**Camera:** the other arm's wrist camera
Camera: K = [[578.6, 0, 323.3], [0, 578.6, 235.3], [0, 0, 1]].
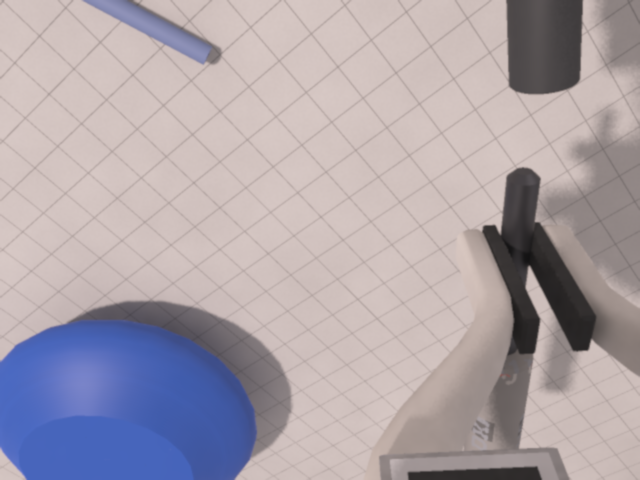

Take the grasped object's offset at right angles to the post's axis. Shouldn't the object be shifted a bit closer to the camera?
Yes
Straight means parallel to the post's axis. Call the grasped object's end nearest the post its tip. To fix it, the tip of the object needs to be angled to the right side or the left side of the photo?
It needs to be angled to the left side.
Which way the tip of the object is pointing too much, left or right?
It points too much to the right.
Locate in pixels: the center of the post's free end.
(524,171)
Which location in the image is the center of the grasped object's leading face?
(543,83)
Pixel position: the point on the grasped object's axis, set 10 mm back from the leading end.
(543,9)
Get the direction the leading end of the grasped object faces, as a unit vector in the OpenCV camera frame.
[0.19, 0.84, 0.51]
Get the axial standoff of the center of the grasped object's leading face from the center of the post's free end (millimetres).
13 mm
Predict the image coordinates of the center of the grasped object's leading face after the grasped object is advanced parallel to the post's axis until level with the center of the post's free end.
(532,168)
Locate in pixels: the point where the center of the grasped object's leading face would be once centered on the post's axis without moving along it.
(534,85)
